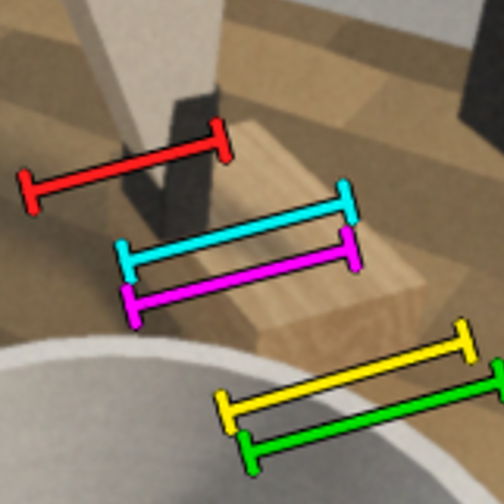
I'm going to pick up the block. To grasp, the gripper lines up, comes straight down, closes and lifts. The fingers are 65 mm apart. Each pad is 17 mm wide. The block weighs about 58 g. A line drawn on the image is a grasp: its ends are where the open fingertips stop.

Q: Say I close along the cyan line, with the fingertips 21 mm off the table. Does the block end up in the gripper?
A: Yes
